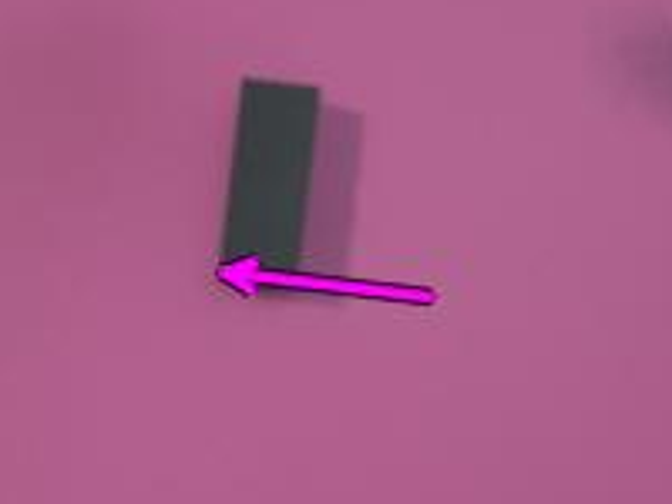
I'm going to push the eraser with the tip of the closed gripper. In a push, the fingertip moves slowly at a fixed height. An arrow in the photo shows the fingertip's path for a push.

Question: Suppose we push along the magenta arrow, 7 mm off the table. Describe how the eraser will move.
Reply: It slides, and turns clockwise by about 45° (seen from above).
